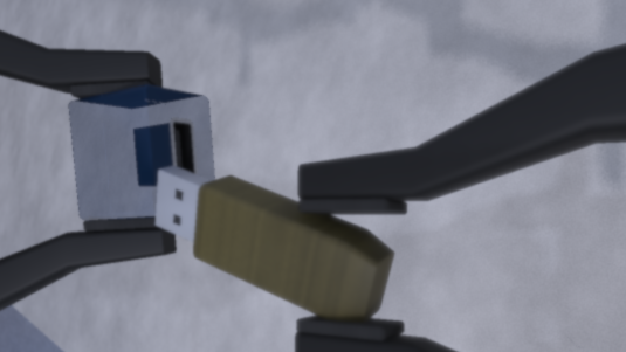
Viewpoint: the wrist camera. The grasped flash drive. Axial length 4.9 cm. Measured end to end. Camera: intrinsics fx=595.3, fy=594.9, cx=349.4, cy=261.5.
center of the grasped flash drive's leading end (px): (164,195)
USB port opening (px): (184,152)
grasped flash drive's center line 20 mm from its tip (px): (244,230)
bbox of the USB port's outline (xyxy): [172, 121, 195, 182]
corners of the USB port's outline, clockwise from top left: (172,121), (190,123), (195,182), (177,182)
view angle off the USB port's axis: 46.0°
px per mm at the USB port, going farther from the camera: 3.4
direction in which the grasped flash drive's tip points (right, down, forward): [-0.87, -0.37, 0.34]
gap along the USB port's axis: 2 mm
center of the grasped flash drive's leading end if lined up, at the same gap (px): (192,151)
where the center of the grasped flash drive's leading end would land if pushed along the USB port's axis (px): (155,195)
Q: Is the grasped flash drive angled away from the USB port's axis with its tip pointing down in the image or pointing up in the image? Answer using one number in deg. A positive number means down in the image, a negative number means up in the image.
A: -23.1
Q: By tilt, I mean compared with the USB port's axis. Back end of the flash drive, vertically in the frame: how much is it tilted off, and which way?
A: 23.1°, down
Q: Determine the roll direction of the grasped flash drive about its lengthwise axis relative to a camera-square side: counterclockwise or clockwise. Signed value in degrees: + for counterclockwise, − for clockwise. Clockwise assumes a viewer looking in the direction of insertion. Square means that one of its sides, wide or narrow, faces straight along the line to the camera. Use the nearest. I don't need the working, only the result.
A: 29.5
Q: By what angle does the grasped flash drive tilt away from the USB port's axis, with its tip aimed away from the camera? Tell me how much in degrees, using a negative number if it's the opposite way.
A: -3.3
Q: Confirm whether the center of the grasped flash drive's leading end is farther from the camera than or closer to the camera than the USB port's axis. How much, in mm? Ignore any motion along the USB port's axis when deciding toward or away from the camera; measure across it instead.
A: 10 mm closer
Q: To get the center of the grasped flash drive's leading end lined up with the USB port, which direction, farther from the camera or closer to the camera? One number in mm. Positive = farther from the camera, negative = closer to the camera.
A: 10
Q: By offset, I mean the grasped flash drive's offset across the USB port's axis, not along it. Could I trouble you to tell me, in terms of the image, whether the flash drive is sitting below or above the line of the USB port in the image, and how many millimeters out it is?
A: Below, 8 mm
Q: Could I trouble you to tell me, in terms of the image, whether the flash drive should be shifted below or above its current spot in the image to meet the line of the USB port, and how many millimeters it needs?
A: Above, 8 mm
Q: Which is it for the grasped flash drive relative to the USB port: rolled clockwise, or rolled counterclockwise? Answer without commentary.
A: counterclockwise
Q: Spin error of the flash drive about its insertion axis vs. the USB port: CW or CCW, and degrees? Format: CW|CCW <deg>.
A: CCW 12.5
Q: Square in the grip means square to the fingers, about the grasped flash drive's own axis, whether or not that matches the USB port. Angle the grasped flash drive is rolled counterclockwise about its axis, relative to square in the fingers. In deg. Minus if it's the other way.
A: 18.2
